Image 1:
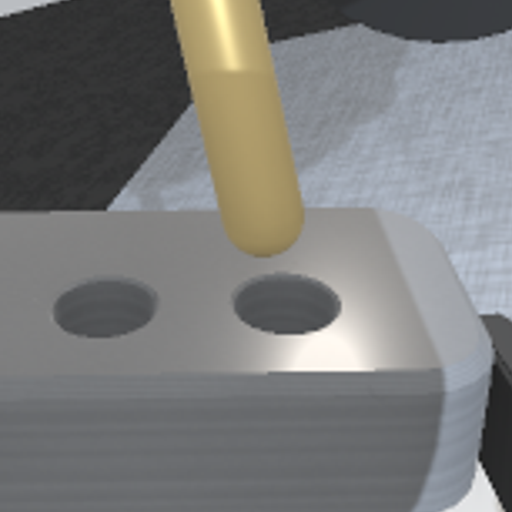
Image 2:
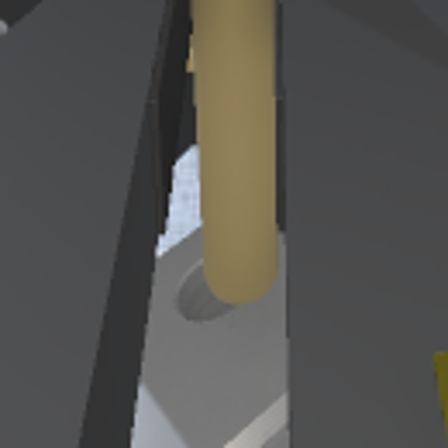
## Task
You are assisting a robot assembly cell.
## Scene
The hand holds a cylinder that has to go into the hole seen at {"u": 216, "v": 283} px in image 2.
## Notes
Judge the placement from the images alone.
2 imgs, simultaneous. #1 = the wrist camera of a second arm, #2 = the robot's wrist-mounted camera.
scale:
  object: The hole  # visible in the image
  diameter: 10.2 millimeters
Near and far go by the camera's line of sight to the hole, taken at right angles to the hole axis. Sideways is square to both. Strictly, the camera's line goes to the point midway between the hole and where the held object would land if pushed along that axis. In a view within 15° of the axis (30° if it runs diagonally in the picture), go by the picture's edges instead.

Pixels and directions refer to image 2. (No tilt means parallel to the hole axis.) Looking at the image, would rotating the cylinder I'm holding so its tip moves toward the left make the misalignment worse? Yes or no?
Yes

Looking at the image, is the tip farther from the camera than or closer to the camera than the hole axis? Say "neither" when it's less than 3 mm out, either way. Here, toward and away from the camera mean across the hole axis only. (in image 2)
Closer

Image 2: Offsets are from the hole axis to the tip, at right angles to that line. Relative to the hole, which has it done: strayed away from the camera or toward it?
toward

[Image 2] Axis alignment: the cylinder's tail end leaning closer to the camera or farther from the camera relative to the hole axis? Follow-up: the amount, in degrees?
Closer, 10.7°

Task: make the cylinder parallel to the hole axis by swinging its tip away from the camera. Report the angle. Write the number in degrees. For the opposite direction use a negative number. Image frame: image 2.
-10.7

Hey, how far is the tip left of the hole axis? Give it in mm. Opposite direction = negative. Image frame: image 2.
-2

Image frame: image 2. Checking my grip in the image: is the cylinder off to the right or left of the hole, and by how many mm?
Right, 2 mm

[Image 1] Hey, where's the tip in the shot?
(271,254)

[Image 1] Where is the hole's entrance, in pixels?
(285,302)

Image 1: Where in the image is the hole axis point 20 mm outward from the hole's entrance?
(293,114)

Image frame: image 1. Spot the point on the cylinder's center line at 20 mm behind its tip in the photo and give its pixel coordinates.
(229,66)

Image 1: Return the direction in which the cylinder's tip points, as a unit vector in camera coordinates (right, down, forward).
[0.23, 0.96, 0.19]

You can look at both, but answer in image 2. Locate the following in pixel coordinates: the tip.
(242,291)

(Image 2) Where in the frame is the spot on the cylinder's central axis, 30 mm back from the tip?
(235,67)

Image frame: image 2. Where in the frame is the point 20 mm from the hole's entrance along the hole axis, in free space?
(157,144)

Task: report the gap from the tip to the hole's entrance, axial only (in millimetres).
2 mm

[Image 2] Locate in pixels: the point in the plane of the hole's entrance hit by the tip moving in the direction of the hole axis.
(247,304)

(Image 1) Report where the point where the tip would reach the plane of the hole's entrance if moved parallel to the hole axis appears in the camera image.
(271,269)

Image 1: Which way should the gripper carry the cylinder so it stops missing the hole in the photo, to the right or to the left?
It should carry it to the right.
